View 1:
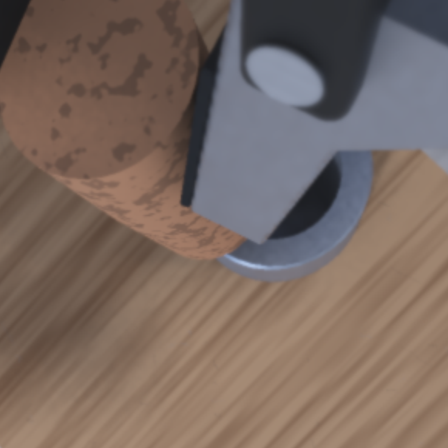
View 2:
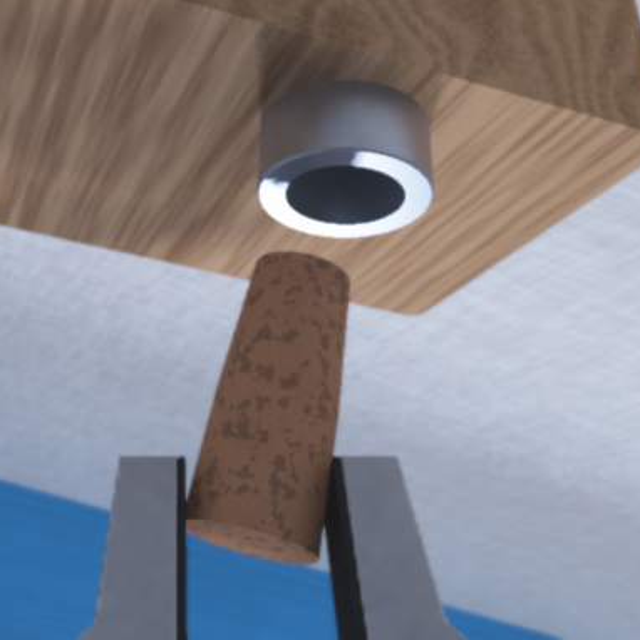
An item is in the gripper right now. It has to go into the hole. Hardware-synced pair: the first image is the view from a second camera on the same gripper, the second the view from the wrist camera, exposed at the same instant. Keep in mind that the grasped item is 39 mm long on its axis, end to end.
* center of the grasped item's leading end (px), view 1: (206, 203)
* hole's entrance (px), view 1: (275, 173)
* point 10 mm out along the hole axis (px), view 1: (274, 152)
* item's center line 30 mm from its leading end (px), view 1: (128, 111)
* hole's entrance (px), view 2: (344, 197)
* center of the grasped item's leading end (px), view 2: (302, 274)
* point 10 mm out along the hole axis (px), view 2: (345, 257)
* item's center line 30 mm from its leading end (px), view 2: (262, 474)
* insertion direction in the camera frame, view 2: [0.09, -0.83, 0.55]
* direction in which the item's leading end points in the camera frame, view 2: [0.25, -0.81, 0.52]
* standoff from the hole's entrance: 8.9 mm
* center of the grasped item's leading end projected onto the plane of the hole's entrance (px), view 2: (303, 222)
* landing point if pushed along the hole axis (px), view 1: (212, 218)

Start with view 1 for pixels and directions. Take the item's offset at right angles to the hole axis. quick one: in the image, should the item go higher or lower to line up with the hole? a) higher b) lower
a

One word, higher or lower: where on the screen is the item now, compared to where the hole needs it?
lower

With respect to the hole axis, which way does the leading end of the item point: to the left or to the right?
right

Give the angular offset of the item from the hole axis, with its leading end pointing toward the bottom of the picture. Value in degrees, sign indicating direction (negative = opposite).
3

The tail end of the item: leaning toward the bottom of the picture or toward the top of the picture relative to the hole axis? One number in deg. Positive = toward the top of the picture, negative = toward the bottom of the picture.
3
